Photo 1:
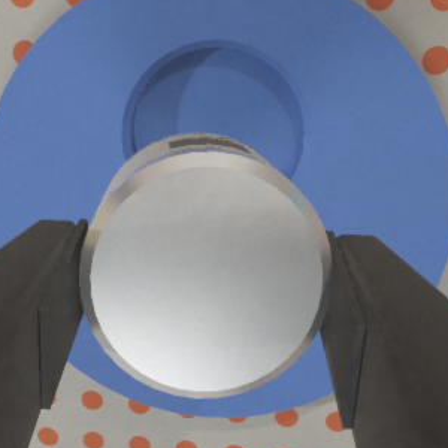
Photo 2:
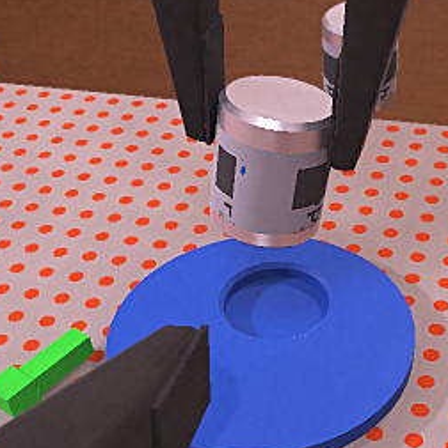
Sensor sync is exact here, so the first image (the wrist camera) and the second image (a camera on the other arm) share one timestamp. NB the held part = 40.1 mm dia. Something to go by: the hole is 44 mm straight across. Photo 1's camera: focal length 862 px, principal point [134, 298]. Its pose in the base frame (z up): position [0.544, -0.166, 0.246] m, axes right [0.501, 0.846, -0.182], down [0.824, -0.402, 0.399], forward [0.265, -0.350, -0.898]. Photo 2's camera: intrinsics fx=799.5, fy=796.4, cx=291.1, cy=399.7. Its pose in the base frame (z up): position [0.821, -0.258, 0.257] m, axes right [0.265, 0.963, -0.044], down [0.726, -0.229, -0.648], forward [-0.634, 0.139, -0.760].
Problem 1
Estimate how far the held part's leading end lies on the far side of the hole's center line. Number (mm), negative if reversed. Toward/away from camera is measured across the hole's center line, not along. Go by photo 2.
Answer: -8.1
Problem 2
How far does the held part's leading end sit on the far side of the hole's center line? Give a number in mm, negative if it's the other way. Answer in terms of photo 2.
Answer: -8.1
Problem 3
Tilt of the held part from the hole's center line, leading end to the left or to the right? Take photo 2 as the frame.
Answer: left
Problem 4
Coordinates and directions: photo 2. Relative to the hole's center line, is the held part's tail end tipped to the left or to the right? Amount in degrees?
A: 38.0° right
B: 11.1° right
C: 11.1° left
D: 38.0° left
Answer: B
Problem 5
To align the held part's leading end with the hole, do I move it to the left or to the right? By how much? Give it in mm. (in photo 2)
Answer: right, 2.1 mm
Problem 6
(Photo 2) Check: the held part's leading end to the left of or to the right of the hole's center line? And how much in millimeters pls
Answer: left, 2.1 mm
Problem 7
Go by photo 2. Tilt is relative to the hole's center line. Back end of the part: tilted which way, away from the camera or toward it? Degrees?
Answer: Away from the camera, 5.8°
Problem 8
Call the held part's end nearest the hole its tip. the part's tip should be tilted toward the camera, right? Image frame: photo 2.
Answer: no
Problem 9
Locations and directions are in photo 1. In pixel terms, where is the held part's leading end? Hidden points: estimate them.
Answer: [195, 229]
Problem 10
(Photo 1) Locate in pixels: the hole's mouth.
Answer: [215, 138]
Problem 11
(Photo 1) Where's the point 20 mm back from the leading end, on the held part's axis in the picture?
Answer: [199, 249]
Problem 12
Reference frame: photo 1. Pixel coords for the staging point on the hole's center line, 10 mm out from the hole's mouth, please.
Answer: [211, 148]
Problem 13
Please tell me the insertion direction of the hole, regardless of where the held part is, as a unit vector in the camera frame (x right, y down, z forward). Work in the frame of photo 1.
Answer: [0.18, -0.40, 0.90]
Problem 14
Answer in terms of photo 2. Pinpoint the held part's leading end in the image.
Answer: [264, 221]
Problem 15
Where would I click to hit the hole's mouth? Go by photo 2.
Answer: [276, 298]
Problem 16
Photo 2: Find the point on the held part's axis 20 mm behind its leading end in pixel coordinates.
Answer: [270, 171]
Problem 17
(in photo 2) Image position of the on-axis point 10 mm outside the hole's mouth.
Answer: [274, 280]
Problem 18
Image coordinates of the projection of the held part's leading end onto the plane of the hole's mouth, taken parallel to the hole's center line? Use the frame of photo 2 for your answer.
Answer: [271, 312]
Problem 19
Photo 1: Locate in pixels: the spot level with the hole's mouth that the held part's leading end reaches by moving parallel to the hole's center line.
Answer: [216, 171]
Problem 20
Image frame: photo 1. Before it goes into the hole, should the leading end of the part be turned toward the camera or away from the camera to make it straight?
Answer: toward
